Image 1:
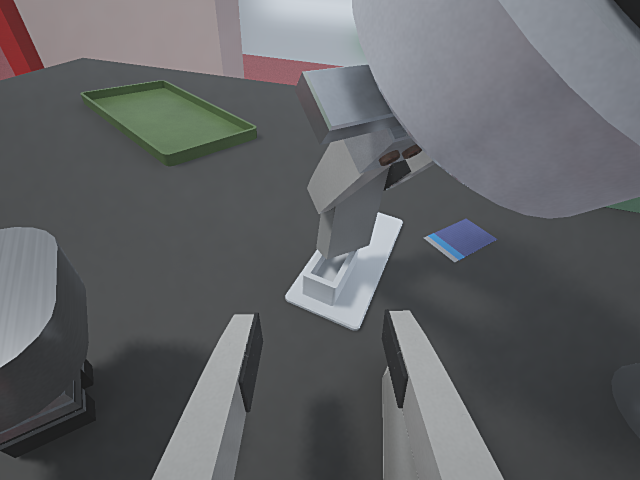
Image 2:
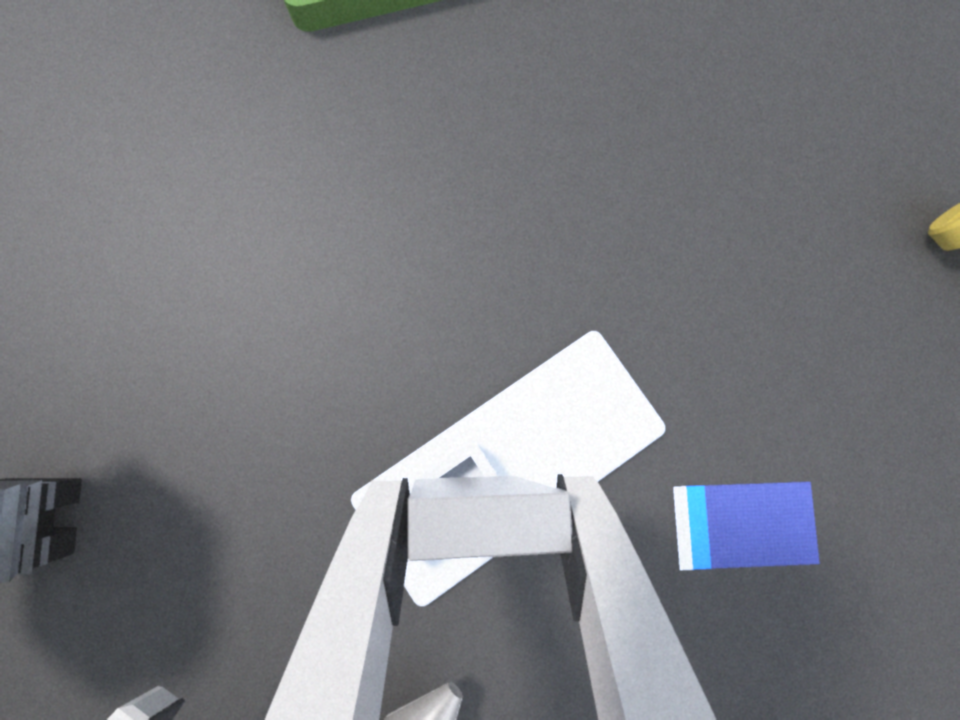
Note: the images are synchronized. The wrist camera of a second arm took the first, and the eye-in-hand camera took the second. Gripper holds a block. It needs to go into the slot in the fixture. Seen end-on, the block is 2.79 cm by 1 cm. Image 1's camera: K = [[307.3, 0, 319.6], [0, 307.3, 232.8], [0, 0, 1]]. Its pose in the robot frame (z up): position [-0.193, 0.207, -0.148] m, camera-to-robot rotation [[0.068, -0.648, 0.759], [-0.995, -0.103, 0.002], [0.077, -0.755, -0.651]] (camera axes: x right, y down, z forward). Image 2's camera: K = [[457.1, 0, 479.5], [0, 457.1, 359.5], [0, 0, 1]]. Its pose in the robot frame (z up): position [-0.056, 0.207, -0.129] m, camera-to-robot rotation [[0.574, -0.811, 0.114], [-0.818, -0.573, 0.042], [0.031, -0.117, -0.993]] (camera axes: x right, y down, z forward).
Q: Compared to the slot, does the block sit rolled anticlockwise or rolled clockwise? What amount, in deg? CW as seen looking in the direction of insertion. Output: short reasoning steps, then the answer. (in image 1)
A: Across its leading end, its midline runs from (321, 254) to (363, 241)
Matched to the slot, that would run from (333, 262) to (351, 234)
So it's rolled about 33° clockwise
Final answer: 33° clockwise

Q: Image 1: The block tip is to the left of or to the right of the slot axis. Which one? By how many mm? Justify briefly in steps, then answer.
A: Leading end at (343, 247), slot at (333, 258)
Gap along the axis ≈ 2.1 mm
Pushed straight in, it lands at (342, 250)
Its miss has a component of 8.1 px to the right
Scale that way ≈ 1.91 px/mm
Offset = 8.1 / 1.91 = 4.2 mm
Final answer: 4.2 mm right

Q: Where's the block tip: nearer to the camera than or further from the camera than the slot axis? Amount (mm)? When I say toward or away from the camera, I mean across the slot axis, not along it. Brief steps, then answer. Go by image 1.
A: Leading end at (343, 247), slot at (333, 258)
Gap along the axis ≈ 2.1 mm
Pushed straight in, it lands at (342, 250)
Its miss has a component of 9.2 px further from the camera
Scale that way ≈ 1.33 px/mm
Offset = 9.2 / 1.33 = 6.9 mm
Final answer: 6.9 mm further

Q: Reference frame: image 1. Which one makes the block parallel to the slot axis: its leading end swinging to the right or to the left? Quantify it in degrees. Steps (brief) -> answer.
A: Leading end at (343, 247)
30 mm back along its center line: (353, 197)
If it were straight, that would be at (351, 200)
The difference has a component of 1.3 px to the right
At about 2.14 px/mm, that's 1.3 / 2.14 = 0.6 mm
Its back end leans asin(0.6 / 30) = 1° that way, so its leading end points to the left
Final answer: 1° right

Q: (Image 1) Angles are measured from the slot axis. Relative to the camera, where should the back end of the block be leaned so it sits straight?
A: Toward the camera

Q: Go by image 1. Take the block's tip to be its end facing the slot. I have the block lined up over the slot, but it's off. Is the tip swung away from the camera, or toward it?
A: Toward the camera.

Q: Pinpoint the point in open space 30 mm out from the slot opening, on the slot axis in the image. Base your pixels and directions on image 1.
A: (340, 211)

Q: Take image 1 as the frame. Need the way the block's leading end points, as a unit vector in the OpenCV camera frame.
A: [-0.11, 0.82, 0.57]

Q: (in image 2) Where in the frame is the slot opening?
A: (438, 503)

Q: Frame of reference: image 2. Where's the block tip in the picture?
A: (465, 495)

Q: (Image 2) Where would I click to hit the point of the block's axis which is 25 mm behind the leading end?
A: (475, 507)

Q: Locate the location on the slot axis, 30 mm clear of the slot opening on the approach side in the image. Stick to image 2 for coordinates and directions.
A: (430, 531)

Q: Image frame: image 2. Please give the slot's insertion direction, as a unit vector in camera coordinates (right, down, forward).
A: [-0.03, 0.12, 0.99]

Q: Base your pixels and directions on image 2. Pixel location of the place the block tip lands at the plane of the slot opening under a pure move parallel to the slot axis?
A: (465, 494)
